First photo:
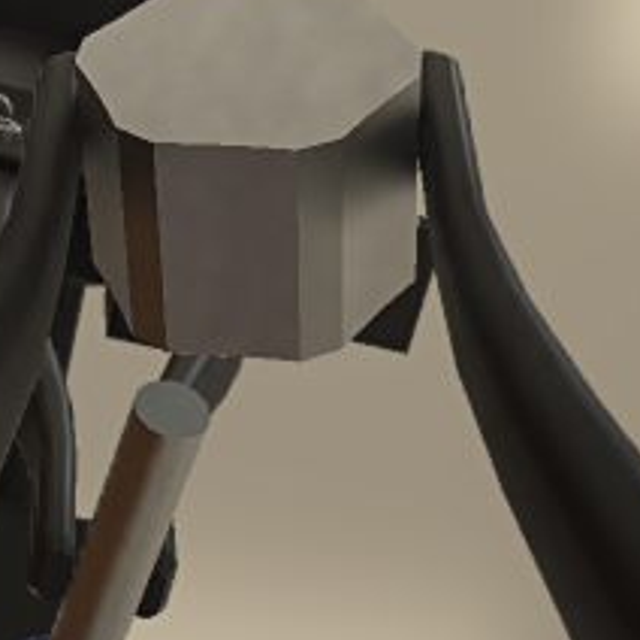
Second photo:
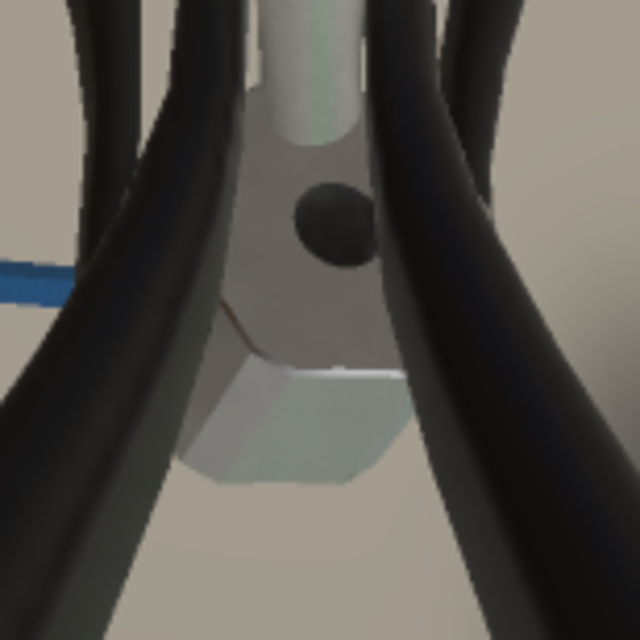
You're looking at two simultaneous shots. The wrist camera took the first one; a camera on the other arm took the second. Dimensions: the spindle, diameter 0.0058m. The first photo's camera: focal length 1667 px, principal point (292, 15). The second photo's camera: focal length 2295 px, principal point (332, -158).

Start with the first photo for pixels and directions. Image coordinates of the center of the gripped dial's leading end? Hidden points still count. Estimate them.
(254, 261)

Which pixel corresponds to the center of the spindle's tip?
(172, 409)

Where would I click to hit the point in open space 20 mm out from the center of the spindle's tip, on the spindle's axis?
(250, 197)

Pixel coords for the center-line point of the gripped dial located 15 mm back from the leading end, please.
(248, 74)

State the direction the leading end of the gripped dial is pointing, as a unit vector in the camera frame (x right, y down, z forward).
[0.01, 0.87, 0.49]

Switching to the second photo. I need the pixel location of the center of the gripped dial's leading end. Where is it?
(339, 224)

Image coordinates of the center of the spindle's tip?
(311, 102)

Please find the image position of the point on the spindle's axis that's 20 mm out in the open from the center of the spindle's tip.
(313, 269)

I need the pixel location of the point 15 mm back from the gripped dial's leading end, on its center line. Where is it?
(270, 332)

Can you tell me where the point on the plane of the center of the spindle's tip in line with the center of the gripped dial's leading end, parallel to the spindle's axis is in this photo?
(340, 92)

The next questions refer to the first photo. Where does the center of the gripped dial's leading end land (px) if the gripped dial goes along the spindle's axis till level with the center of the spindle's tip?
(194, 420)

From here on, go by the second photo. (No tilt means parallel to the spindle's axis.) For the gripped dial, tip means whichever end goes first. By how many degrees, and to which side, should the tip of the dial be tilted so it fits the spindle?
18° to the left

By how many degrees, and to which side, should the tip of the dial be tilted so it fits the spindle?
18° to the left

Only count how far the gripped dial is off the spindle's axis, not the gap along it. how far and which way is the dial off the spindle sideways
1.7 mm right

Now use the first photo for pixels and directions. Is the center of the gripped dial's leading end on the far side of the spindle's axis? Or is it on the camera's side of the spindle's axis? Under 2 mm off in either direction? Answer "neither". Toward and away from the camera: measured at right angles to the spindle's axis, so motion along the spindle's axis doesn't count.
neither
